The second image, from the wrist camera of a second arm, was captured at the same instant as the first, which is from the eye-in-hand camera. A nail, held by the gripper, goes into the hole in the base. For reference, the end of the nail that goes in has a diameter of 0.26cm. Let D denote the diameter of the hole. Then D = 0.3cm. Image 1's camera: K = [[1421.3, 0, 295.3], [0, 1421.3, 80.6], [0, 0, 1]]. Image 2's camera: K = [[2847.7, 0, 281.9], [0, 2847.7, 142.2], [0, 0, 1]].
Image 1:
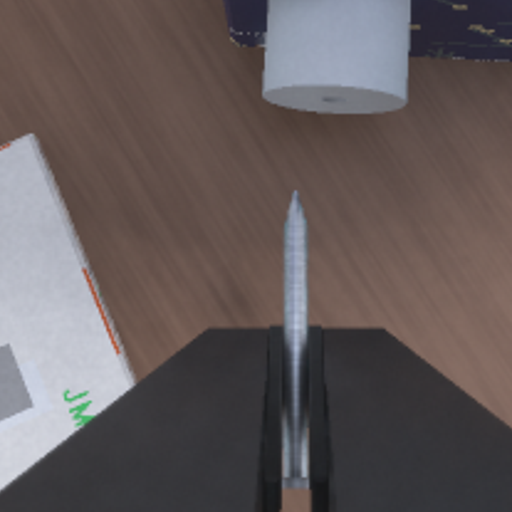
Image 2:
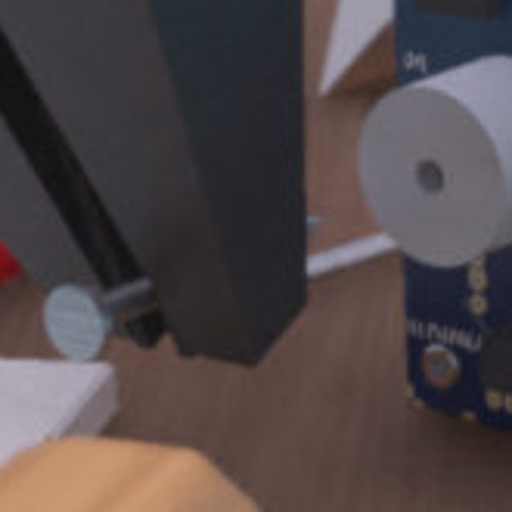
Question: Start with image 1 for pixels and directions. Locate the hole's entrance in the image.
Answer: (334, 100)
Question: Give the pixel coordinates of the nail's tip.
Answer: (295, 190)
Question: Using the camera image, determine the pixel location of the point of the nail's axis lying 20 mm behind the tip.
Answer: (295, 378)
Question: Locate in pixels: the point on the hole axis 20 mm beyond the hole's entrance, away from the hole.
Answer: (324, 285)
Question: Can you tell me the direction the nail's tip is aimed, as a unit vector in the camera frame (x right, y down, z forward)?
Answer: [0.00, -0.97, 0.23]
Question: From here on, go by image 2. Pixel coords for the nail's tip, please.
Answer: (322, 220)
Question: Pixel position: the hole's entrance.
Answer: (430, 176)
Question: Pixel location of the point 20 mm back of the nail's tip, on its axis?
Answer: (168, 284)
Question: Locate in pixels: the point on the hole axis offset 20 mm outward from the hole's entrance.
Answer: (274, 239)
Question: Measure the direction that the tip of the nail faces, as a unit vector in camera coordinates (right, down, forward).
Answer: [0.61, -0.23, 0.76]
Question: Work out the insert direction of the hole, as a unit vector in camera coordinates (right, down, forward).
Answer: [0.65, -0.24, 0.72]
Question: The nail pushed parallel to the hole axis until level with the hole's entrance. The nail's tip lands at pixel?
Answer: (397, 190)
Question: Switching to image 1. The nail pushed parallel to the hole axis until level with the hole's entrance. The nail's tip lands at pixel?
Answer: (301, 101)
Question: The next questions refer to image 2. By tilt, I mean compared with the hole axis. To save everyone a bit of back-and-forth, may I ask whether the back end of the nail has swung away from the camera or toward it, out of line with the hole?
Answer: Toward
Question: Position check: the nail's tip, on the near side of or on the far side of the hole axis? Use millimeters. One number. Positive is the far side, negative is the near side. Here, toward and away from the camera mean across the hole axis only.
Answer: 4.0
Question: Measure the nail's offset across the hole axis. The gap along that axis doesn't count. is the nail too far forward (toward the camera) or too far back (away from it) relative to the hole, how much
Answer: too far back, 4.0 mm
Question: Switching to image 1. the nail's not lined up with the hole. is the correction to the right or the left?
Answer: to the right
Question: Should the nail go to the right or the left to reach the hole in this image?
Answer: The right
